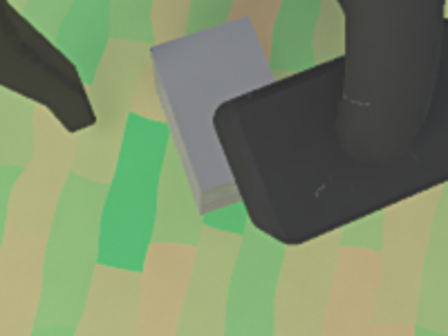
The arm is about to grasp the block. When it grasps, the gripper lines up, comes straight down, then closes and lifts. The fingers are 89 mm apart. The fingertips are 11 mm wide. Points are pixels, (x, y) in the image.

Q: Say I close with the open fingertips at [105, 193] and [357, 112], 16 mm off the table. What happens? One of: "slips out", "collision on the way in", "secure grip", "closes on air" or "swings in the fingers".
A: secure grip
